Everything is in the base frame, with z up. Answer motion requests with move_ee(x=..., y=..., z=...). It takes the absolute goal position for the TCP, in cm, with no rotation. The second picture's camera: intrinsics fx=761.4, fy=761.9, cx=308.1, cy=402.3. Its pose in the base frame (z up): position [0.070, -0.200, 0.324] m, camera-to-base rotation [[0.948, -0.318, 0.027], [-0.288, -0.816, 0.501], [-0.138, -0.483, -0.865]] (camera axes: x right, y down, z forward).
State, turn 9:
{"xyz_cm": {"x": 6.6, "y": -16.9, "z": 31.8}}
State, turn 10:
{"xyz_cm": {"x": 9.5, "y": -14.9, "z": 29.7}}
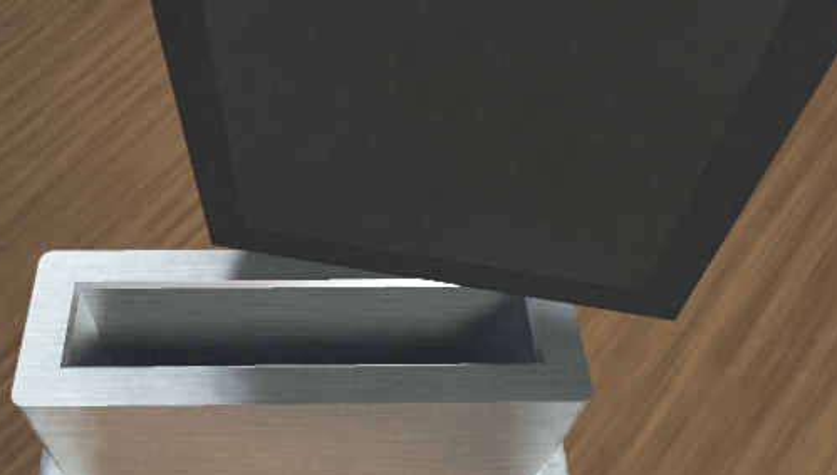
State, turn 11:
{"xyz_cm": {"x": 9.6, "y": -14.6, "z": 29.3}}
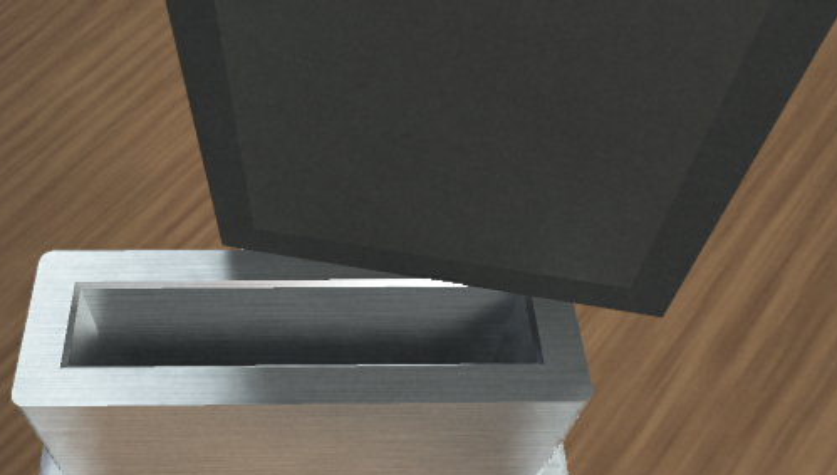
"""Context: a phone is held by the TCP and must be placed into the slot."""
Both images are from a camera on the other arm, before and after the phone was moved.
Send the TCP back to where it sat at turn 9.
move_ee(x=6.6, y=-16.9, z=31.8)
